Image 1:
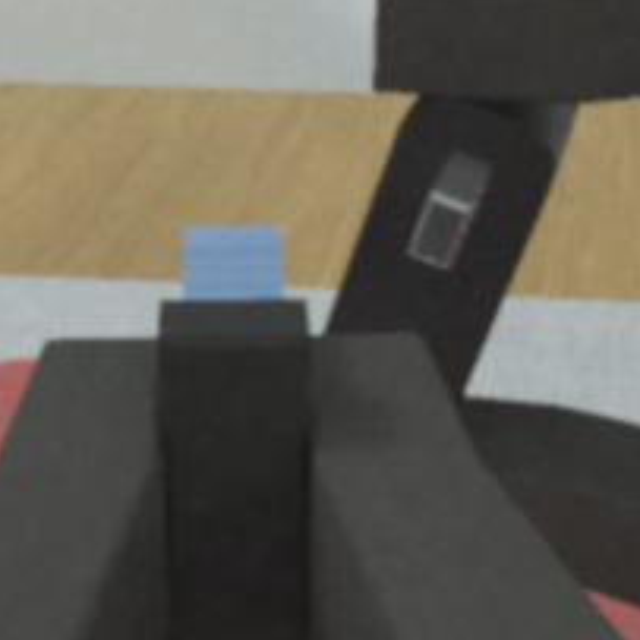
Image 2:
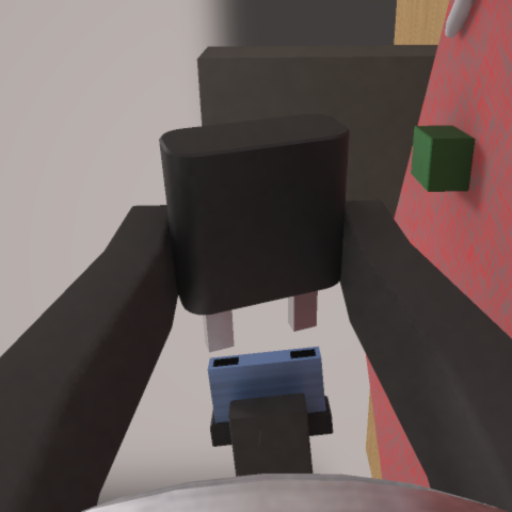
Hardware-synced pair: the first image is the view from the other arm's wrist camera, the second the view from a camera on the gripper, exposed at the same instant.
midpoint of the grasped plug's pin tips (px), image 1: [397, 337]
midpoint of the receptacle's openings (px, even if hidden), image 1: [235, 400]
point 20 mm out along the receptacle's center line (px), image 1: [233, 303]
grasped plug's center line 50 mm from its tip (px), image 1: [470, 191]
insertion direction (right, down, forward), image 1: [0.05, 0.51, -0.86]
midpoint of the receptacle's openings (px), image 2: [264, 357]
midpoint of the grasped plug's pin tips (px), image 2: [261, 335]
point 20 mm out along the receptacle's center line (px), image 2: [257, 291]
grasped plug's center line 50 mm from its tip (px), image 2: [256, 146]
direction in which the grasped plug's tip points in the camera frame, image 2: [-0.01, 0.86, 0.52]
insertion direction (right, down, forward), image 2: [0.09, 0.96, 0.27]
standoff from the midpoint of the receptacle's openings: 13.4 mm
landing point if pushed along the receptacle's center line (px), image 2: [267, 383]
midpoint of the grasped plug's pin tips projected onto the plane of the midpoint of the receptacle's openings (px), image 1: [411, 404]
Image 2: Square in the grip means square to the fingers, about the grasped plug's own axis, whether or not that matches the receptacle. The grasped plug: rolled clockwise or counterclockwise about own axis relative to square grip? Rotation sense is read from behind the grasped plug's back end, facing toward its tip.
counterclockwise
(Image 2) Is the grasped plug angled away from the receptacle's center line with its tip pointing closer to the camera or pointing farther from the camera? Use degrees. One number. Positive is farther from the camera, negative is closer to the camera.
15.7
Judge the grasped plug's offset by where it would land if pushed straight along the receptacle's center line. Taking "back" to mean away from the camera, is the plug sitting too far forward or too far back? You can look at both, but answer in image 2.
too far forward
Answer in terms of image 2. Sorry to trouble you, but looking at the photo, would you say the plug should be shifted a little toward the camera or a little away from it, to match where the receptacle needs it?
away
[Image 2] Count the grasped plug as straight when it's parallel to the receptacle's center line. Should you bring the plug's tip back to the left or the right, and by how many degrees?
The right, 3.9°
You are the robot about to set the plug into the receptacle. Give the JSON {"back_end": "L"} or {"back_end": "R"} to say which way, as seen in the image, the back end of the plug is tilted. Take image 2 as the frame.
{"back_end": "R"}
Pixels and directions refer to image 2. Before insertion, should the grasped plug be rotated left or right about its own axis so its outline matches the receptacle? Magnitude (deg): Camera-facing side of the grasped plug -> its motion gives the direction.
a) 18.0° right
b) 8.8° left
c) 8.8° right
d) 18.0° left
d
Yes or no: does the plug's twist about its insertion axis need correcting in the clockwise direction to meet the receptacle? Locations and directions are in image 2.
Yes
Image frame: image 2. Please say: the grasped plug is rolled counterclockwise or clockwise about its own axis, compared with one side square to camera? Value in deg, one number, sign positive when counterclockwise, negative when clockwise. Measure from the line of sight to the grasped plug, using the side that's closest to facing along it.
18.0
